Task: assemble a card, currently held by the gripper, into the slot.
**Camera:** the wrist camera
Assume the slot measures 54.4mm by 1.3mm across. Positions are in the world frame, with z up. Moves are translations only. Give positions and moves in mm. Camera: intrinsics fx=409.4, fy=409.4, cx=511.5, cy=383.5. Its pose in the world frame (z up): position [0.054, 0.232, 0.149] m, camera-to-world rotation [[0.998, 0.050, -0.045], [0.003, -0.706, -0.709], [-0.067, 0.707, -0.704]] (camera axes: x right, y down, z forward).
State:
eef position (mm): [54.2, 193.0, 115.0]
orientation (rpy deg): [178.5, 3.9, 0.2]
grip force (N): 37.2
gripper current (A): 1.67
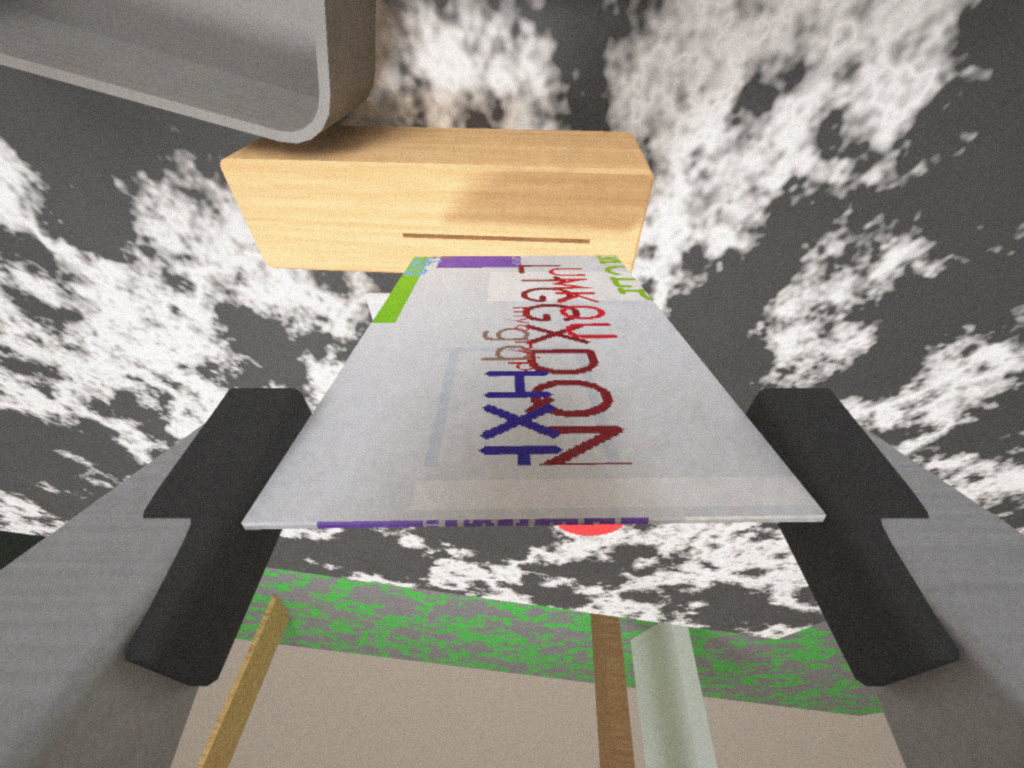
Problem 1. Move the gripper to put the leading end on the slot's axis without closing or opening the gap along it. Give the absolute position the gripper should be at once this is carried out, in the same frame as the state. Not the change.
[47.6, 192.4, 115.0]
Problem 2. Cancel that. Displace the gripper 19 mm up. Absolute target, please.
[54.2, 193.0, 134.0]
